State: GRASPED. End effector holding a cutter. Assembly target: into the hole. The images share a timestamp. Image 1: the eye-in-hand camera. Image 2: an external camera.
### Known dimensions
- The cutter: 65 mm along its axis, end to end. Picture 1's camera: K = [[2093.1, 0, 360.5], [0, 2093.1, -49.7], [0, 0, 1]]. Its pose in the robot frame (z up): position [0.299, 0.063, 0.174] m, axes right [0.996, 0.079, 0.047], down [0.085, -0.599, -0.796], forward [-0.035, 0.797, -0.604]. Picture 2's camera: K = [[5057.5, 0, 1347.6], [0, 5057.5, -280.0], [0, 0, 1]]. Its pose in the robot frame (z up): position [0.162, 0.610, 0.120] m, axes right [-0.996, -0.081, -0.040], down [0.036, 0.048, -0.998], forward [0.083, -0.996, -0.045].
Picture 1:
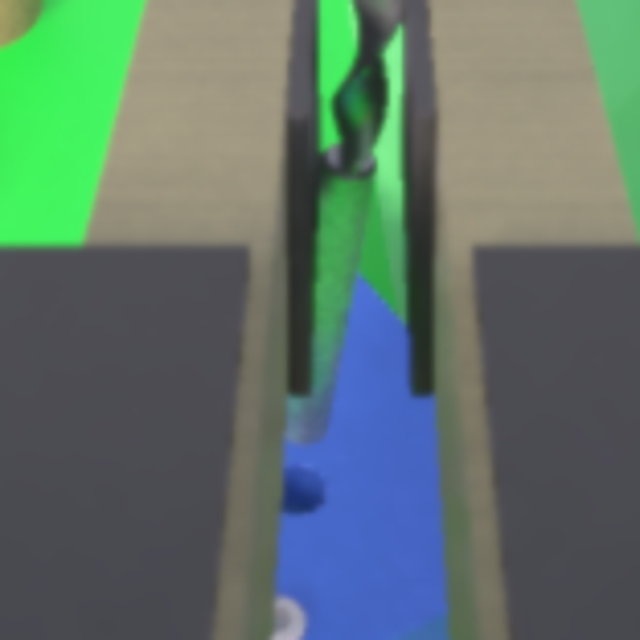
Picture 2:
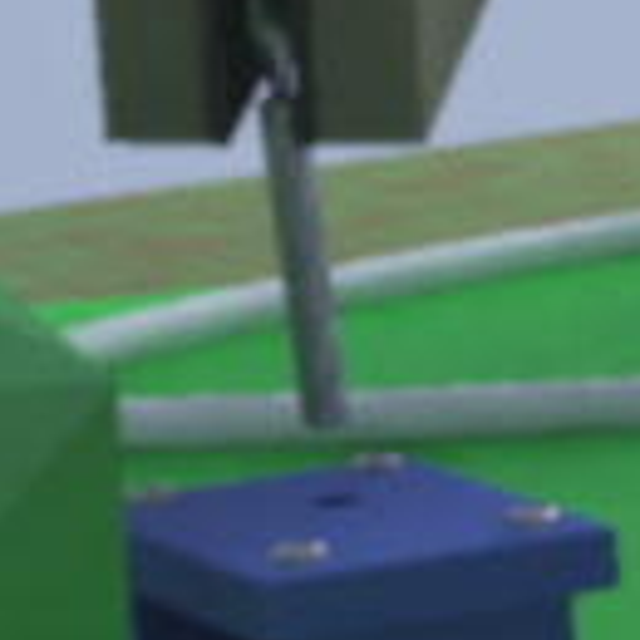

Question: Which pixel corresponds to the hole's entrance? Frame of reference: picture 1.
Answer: (296, 488)
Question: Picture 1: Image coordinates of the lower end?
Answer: (302, 428)
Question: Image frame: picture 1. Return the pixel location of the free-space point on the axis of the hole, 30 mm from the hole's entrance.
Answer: (308, 228)
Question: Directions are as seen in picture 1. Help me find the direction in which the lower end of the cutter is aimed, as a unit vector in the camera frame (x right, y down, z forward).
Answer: [-0.13, 0.80, 0.58]
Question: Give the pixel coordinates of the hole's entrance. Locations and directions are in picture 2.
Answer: (333, 501)
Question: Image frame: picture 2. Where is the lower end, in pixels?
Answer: (326, 423)
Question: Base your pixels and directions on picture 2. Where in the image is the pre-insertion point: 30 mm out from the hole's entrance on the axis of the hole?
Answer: (317, 165)
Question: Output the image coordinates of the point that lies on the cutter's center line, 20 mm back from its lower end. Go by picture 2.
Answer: (294, 201)
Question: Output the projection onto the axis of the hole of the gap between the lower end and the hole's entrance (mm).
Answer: 7
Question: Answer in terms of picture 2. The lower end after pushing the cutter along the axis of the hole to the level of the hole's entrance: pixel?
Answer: (330, 502)
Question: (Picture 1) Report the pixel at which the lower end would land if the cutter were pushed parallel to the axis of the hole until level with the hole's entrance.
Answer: (299, 484)
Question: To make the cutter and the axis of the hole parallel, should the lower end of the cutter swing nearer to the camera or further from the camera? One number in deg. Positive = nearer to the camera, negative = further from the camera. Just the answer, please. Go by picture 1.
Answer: -1
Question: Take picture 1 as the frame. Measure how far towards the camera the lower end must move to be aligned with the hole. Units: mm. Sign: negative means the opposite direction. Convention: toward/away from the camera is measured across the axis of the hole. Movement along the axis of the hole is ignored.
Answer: 0
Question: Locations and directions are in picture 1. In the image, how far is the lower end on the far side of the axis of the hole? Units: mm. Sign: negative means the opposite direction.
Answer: 0
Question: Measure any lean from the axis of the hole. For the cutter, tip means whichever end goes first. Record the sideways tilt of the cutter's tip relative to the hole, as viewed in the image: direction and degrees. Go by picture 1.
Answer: Left, 5°
